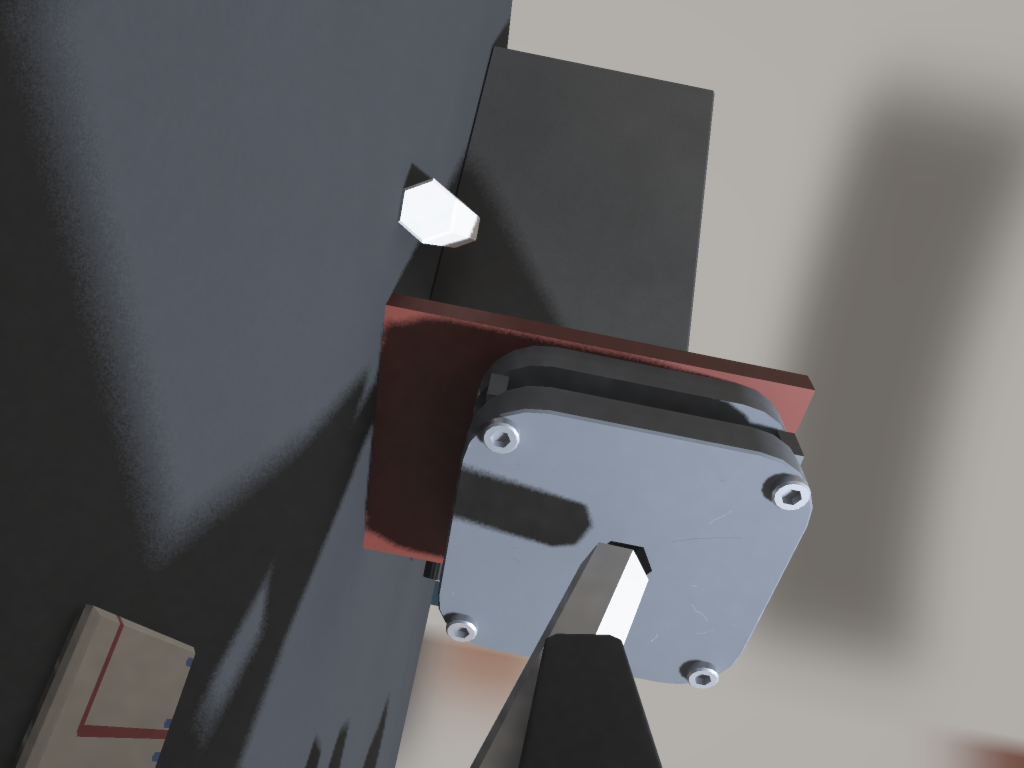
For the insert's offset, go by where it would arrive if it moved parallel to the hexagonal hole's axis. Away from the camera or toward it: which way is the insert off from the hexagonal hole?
toward
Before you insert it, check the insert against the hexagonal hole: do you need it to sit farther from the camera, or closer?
Farther
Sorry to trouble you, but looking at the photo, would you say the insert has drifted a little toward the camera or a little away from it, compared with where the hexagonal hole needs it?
toward
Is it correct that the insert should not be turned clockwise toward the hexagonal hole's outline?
No
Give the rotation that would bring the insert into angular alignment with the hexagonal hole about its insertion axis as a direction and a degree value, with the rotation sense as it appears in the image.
clockwise 12 deg
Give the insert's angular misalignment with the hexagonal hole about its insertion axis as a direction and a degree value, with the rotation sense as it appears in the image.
anticlockwise 12 deg
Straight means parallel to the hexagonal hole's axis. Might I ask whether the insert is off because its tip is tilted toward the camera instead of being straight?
No
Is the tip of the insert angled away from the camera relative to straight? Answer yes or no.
yes
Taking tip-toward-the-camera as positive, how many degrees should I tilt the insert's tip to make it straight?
12 degrees
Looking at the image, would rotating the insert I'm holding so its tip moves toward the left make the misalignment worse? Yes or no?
No
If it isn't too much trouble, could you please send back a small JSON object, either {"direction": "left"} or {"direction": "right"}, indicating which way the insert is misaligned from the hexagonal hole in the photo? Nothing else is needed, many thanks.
{"direction": "left"}
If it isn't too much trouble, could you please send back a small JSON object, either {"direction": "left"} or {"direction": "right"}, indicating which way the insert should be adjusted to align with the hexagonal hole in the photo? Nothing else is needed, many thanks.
{"direction": "right"}
